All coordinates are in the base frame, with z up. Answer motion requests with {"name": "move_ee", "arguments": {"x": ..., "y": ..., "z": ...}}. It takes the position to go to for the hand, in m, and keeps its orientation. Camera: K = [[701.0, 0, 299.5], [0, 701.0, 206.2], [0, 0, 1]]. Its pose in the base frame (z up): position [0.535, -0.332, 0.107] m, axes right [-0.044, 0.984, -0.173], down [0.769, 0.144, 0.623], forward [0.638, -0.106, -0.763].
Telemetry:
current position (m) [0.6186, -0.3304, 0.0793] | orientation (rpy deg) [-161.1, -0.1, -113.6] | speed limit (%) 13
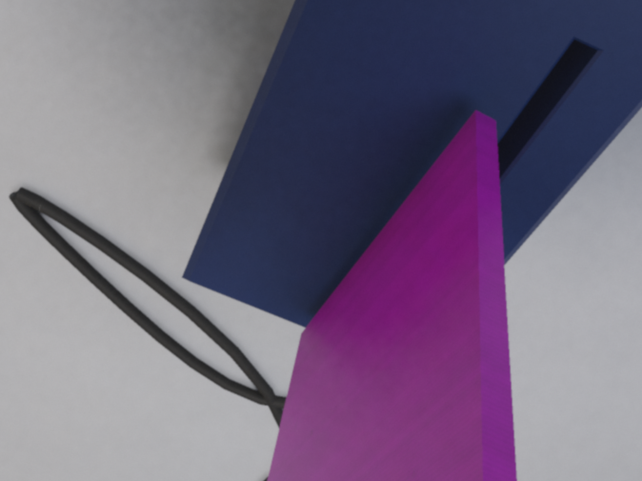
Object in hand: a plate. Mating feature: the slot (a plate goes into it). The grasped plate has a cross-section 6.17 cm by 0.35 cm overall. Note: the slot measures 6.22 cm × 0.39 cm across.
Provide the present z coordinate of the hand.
0.0793
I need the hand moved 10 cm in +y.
{"name": "move_ee", "arguments": {"x": 0.6186, "y": -0.2304, "z": 0.0793}}
